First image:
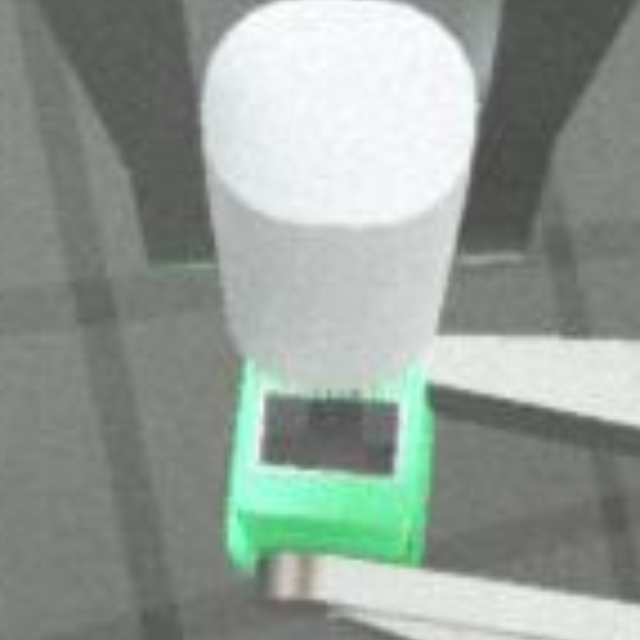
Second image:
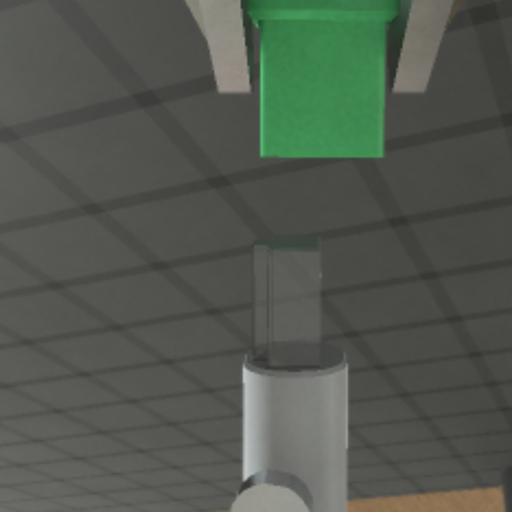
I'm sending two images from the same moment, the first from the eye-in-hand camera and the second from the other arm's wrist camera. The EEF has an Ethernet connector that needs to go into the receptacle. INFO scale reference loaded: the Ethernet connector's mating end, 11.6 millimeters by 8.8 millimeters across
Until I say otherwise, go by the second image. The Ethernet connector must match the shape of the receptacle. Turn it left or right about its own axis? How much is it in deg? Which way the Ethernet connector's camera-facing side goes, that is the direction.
right, 2 degrees

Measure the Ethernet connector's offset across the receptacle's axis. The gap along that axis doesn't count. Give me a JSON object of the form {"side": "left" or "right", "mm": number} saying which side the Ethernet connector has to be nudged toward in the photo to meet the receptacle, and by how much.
{"side": "right", "mm": 3.1}

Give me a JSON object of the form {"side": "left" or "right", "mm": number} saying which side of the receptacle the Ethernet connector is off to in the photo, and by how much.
{"side": "left", "mm": 3.1}

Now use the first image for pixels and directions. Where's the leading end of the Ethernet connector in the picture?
x=331, y=359

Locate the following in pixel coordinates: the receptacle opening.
x=330, y=433

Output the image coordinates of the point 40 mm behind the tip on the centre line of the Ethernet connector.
x=337, y=164

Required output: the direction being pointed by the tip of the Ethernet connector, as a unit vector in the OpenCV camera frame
[0.01, 0.23, 0.97]

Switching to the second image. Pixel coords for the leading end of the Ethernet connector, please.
x=295, y=241

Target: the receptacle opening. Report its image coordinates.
x=319, y=153

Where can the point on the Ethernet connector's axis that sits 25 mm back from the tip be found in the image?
x=295, y=428

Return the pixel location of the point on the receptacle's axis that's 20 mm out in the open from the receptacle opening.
x=317, y=306

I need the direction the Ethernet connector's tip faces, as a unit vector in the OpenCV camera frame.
[0.00, -0.99, -0.10]

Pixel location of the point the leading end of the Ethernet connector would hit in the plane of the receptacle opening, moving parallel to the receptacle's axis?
x=295, y=152

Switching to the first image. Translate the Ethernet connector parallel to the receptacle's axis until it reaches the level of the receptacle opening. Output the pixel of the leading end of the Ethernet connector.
x=331, y=399

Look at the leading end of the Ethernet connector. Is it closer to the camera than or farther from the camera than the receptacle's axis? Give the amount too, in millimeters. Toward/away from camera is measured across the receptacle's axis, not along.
farther, 3.0 mm

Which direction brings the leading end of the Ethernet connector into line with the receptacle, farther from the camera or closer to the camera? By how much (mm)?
closer, 3.0 mm
